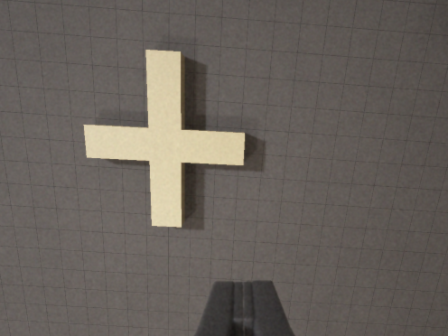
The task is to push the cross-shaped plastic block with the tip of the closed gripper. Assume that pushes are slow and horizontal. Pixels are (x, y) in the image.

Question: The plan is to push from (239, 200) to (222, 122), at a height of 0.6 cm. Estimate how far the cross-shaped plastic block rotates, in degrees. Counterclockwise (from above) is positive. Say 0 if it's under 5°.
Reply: 31
